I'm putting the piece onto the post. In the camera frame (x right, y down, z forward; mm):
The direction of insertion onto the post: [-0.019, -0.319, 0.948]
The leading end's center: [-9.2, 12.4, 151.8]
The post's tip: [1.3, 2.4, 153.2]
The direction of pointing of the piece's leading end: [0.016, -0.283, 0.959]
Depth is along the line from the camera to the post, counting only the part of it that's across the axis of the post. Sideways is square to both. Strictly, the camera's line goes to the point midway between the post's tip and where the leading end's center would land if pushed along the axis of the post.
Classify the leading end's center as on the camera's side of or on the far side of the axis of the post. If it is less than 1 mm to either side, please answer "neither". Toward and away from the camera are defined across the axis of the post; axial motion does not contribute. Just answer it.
far side

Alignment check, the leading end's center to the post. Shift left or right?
right

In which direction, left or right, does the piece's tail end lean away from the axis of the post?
left

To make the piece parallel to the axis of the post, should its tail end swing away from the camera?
yes
